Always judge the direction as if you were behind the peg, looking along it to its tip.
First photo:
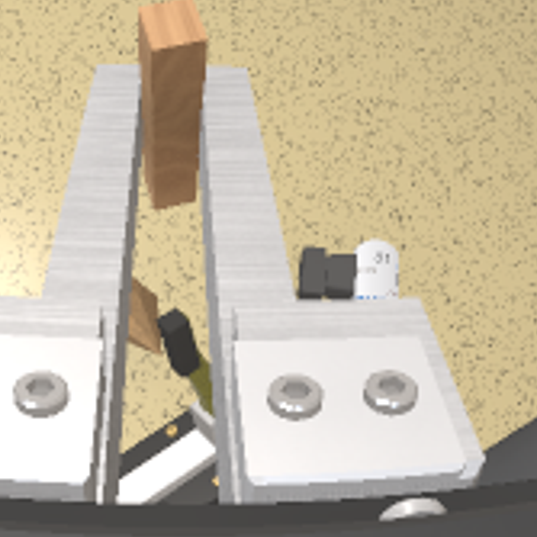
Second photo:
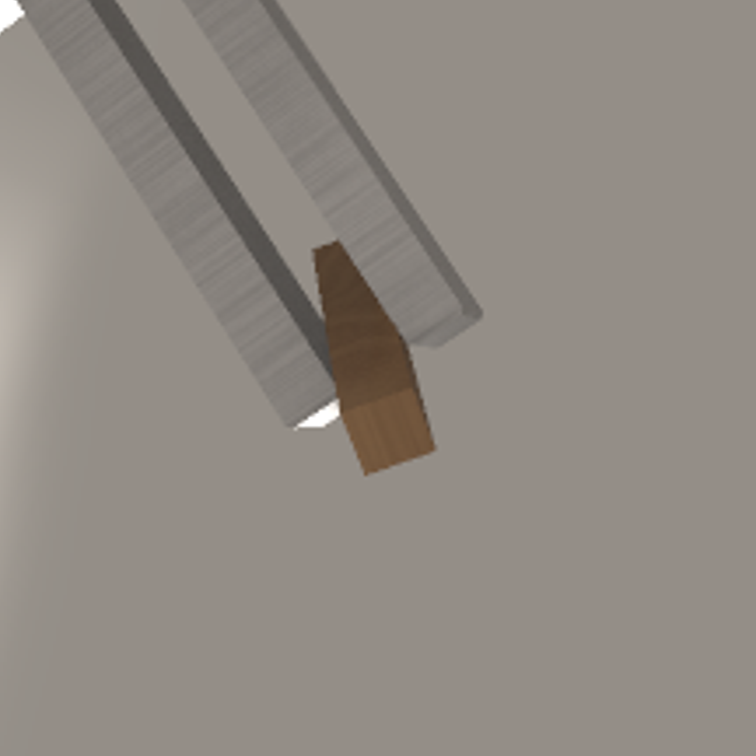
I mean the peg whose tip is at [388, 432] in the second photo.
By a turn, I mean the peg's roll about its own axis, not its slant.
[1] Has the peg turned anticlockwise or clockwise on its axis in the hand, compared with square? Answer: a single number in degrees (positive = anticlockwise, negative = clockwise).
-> 16
